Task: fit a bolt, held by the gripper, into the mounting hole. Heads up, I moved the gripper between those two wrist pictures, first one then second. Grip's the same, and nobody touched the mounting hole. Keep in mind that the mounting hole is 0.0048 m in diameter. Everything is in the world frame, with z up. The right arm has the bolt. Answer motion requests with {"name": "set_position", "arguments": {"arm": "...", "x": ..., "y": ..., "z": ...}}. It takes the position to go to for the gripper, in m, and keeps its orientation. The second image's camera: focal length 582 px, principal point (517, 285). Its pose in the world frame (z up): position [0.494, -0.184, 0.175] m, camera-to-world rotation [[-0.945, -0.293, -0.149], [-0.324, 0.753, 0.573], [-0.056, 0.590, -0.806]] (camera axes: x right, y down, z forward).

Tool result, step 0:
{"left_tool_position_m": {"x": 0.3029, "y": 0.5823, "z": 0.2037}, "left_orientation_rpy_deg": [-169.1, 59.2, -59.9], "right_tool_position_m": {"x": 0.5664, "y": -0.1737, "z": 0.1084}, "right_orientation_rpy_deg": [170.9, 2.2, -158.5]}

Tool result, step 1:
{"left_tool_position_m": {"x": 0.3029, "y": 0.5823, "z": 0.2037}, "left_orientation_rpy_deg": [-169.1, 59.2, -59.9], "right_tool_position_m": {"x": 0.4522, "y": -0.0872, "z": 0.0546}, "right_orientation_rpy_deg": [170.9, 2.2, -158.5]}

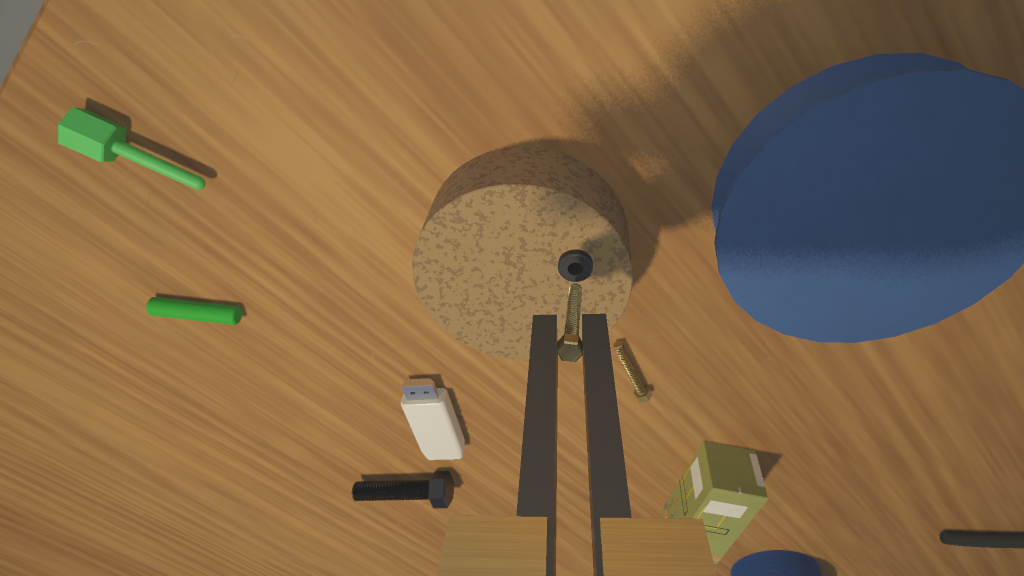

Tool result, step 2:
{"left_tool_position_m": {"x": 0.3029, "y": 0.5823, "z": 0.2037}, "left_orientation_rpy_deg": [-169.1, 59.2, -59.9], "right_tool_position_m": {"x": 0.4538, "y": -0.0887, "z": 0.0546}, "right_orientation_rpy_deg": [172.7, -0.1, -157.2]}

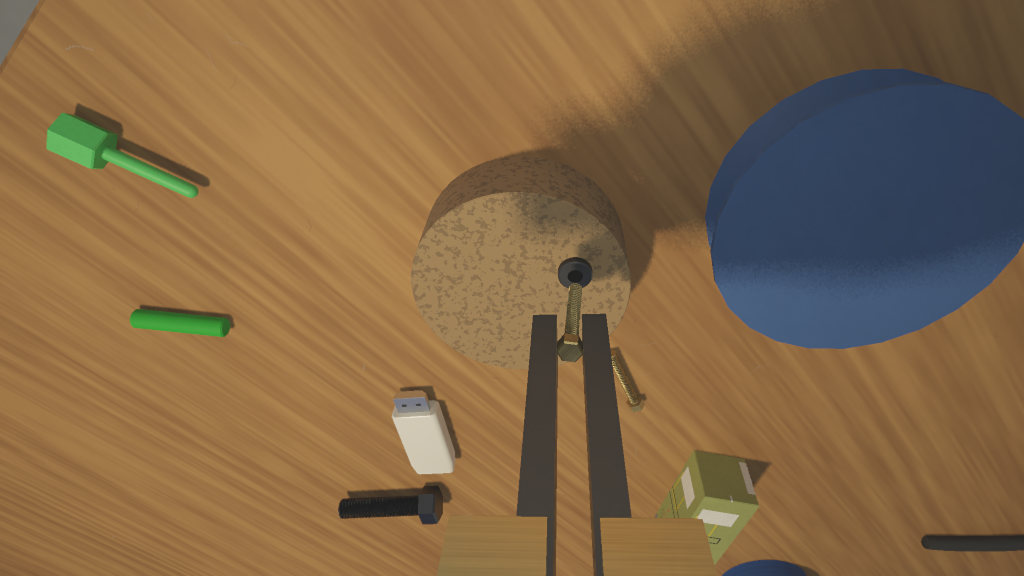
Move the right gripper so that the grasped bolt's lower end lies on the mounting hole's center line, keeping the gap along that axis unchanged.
{"name": "set_position", "arguments": {"arm": "right", "x": 0.4545, "y": -0.0902, "z": 0.0546}}

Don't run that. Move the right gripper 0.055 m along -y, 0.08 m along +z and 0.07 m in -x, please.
{"name": "set_position", "arguments": {"arm": "right", "x": 0.3838, "y": -0.1437, "z": 0.1346}}
